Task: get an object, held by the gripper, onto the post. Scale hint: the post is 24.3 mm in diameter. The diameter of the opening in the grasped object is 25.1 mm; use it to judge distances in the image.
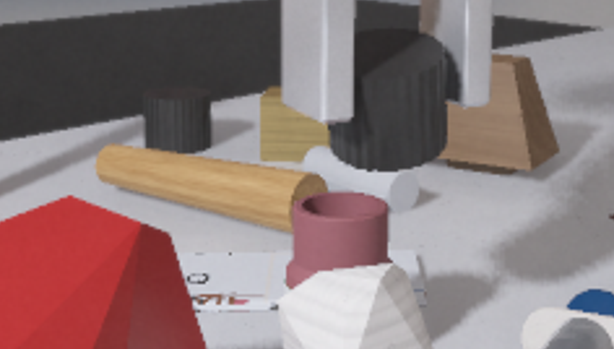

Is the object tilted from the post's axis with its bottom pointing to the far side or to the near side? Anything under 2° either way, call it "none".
Far side
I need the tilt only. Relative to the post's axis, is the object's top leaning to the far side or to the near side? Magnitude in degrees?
Near side, 15.4°
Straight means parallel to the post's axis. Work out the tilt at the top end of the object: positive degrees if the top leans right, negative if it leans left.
-3.7°
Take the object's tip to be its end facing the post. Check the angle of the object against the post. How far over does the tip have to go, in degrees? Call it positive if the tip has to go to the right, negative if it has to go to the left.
-3.7°
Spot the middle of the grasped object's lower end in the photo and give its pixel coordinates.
x=389, y=141
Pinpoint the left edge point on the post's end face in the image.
x=294, y=204
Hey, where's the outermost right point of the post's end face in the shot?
x=386, y=204
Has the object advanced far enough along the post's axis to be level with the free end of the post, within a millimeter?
No
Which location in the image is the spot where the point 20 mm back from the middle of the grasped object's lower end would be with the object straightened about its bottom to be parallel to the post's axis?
x=390, y=63
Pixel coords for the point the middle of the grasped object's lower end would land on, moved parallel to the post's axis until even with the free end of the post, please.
x=388, y=204
